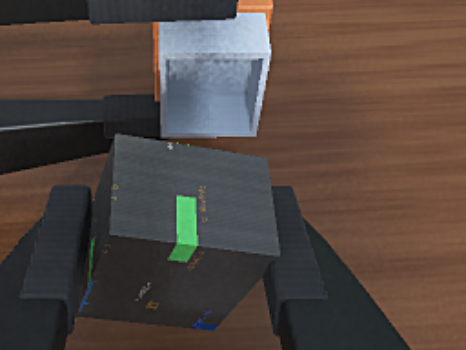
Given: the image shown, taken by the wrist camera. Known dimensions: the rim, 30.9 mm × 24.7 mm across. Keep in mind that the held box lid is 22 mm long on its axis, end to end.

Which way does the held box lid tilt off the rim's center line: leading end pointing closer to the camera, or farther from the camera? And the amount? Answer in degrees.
Farther, 1 deg
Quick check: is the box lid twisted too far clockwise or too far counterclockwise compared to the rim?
clockwise
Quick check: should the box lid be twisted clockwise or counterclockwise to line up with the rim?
counterclockwise
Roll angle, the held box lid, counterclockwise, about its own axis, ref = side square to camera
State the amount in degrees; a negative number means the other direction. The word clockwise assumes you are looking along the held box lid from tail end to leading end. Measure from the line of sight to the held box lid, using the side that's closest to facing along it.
-16
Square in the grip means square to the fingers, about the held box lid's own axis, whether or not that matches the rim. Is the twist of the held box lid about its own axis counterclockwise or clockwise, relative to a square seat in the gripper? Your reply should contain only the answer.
Clockwise
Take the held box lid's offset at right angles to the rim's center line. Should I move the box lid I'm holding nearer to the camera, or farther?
I should move it nearer.
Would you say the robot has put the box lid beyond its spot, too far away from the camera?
Yes
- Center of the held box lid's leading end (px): (168, 194)
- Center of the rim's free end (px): (211, 98)
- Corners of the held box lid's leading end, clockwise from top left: (115, 132), (267, 156), (208, 242), (83, 226)
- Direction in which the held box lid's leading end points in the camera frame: [0.00, -0.76, 0.65]
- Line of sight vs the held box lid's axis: 58 deg
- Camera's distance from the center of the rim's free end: 14.7 cm
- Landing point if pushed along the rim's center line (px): (167, 107)
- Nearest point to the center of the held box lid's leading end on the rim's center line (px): (217, 186)
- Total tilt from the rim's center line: 1 deg
